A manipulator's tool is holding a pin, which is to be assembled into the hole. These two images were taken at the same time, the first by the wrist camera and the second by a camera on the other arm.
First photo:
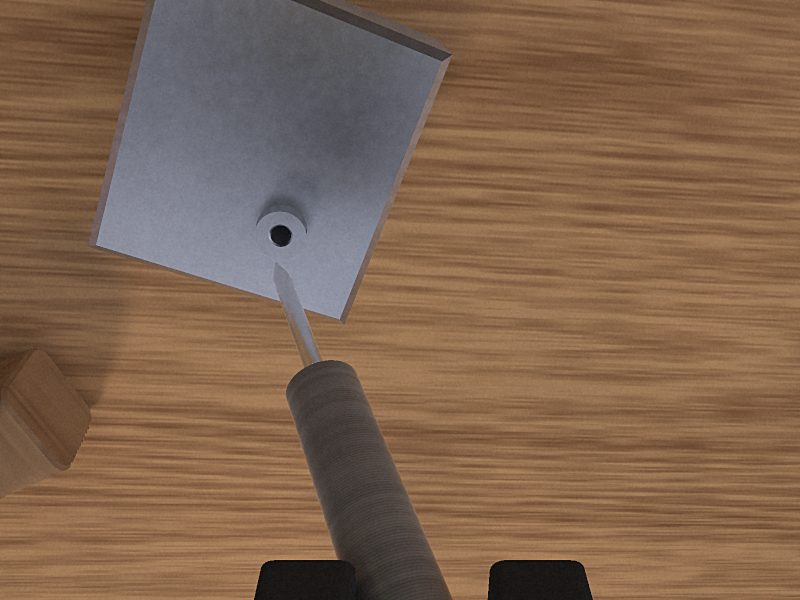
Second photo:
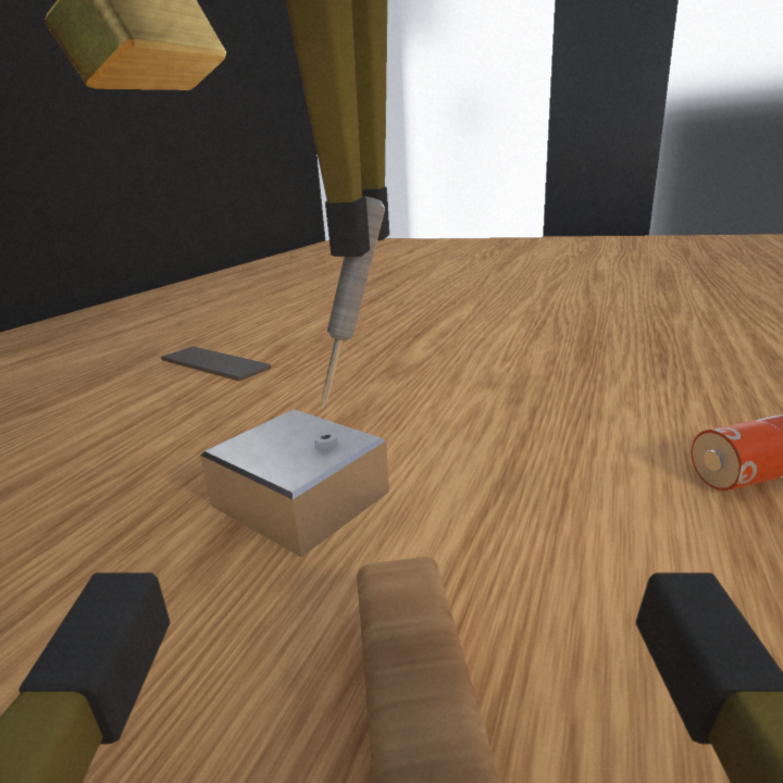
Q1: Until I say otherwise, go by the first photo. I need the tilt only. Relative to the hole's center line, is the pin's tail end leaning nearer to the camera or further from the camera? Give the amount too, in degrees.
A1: Further, 11°
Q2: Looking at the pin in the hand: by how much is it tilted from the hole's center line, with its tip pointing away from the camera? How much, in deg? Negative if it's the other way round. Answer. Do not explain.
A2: -11
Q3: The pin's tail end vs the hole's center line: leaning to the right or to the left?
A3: Right
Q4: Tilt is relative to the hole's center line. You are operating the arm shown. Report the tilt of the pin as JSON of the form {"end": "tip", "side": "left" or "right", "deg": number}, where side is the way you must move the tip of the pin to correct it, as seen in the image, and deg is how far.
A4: {"end": "tip", "side": "right", "deg": 17}
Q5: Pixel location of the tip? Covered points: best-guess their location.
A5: (276, 263)
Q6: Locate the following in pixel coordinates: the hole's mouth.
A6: (280, 235)
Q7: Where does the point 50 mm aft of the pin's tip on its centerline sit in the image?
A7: (358, 486)
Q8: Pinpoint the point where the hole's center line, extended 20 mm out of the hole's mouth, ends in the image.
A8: (273, 277)
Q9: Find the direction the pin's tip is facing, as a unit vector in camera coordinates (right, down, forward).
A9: [-0.34, -0.62, 0.71]
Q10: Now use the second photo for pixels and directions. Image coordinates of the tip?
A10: (322, 408)
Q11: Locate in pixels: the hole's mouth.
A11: (325, 436)
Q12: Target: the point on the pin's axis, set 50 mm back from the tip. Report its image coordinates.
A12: (351, 288)
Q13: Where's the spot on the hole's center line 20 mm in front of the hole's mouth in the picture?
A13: (320, 393)
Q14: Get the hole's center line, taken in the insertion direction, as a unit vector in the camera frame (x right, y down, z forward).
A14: [0.06, 0.92, 0.39]
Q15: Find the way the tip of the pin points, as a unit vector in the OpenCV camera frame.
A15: [-0.25, 0.94, 0.21]
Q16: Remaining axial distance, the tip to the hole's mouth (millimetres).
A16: 13 mm
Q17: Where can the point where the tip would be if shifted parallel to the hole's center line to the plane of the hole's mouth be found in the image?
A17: (325, 436)
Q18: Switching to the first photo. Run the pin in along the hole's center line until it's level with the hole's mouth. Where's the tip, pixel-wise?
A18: (280, 236)
